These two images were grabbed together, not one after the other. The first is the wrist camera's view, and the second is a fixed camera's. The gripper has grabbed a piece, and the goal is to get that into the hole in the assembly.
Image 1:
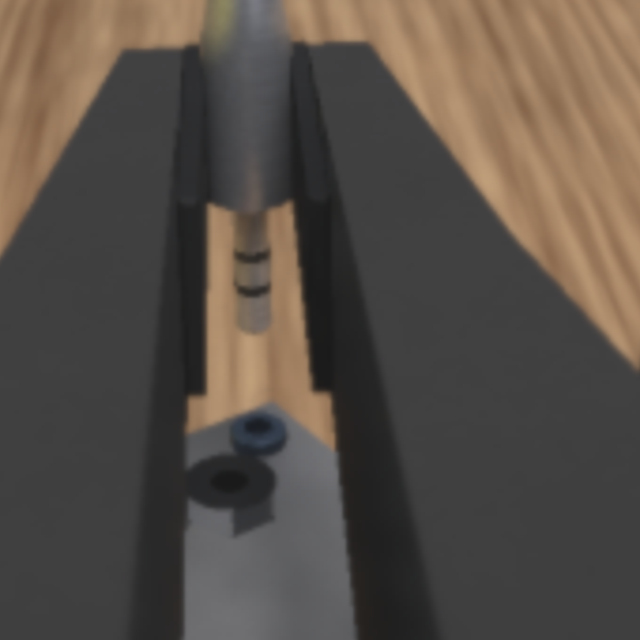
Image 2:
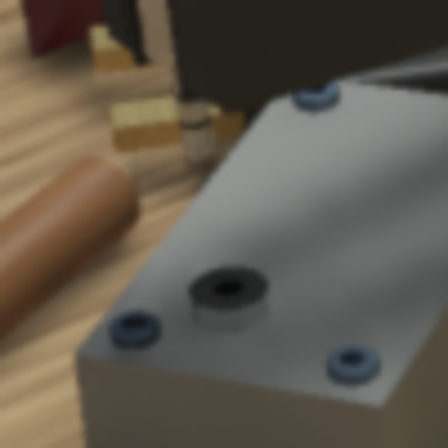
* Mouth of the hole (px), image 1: (229, 481)
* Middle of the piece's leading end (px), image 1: (254, 328)
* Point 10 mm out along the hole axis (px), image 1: (226, 395)
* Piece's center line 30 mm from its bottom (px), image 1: (245, 31)
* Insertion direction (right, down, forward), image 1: [0.03, 0.93, 0.36]
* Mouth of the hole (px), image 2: (228, 288)
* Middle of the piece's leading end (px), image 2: (199, 153)
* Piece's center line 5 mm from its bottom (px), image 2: (193, 116)
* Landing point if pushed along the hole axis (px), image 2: (212, 279)
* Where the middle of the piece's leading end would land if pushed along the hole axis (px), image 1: (258, 478)

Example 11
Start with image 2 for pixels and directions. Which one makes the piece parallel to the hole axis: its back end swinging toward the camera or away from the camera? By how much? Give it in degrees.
Away, 1.5 deg

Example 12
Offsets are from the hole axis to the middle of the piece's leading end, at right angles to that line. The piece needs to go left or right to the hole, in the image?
Right

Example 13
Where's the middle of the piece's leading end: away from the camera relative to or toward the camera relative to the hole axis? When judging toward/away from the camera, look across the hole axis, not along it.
Away
